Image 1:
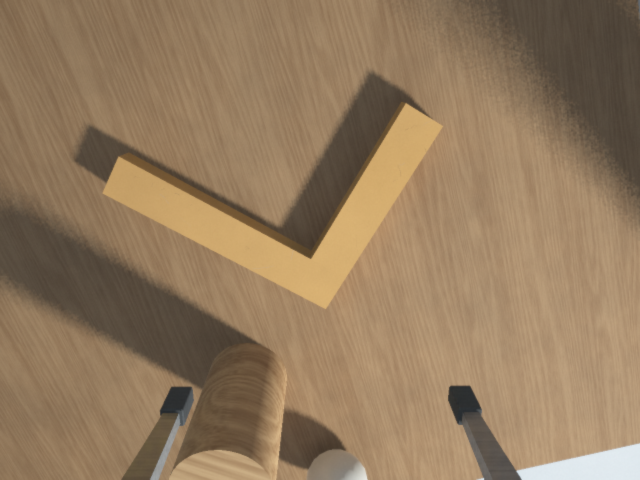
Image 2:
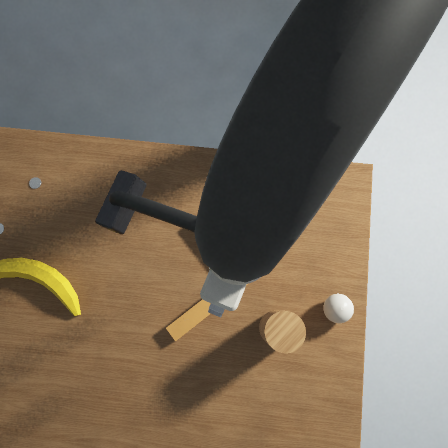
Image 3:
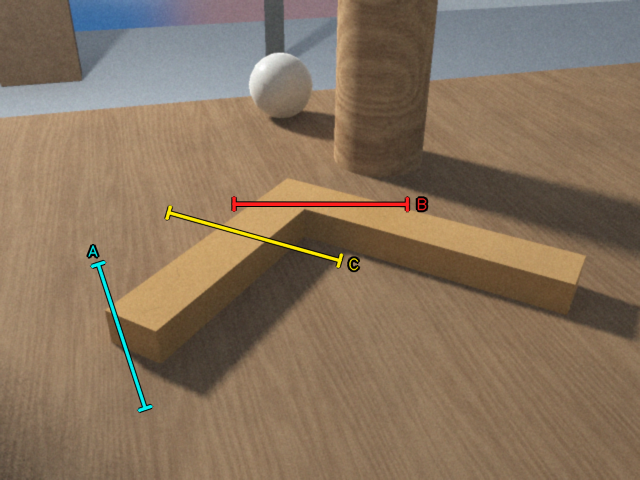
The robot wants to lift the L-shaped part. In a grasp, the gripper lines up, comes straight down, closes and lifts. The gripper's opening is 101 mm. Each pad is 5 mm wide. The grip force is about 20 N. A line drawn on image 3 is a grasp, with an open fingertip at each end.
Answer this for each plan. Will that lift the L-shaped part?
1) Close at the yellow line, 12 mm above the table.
Yes
